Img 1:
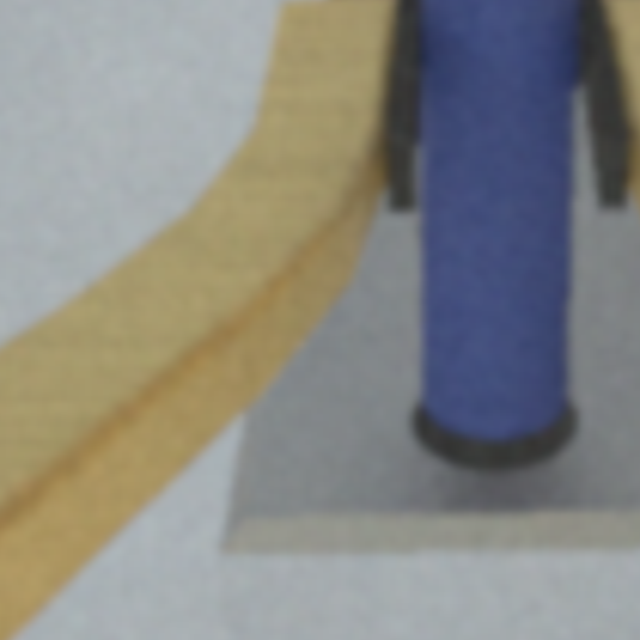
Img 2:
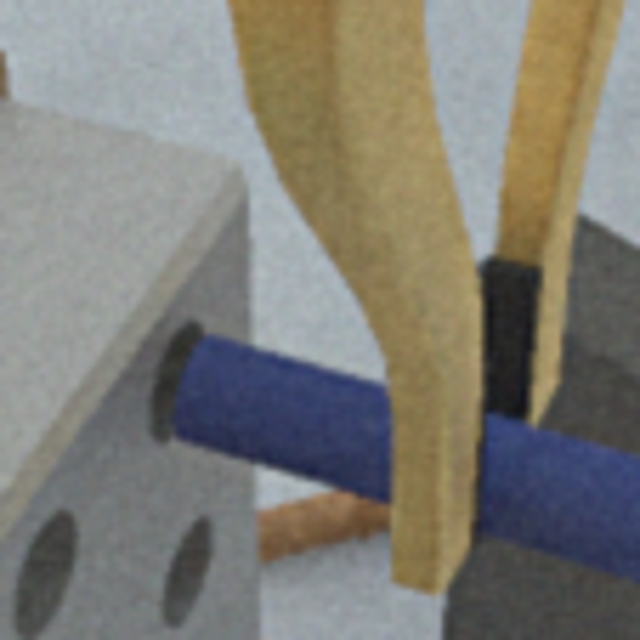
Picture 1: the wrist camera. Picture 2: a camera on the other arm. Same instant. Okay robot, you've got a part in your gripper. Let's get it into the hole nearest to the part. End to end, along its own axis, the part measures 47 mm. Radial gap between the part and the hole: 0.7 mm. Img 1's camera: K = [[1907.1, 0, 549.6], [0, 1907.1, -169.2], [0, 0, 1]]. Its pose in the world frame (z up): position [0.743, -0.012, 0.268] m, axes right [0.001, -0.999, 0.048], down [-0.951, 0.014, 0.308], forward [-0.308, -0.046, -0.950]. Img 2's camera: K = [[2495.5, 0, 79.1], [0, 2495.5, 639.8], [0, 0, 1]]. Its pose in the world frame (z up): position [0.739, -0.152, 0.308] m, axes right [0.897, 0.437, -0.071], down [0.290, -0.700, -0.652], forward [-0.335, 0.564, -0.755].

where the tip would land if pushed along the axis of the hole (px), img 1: (494, 418)
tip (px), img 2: (198, 388)
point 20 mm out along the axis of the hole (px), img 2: (398, 448)
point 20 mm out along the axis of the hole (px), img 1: (499, 139)
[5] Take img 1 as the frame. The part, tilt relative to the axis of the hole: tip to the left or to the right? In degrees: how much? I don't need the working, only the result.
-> 0°
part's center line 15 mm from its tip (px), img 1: (498, 184)
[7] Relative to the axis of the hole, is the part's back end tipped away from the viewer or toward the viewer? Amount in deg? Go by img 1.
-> 0°
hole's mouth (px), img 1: (494, 418)
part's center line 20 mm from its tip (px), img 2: (420, 454)
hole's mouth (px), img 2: (177, 382)
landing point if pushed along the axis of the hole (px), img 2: (177, 382)
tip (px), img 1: (495, 393)
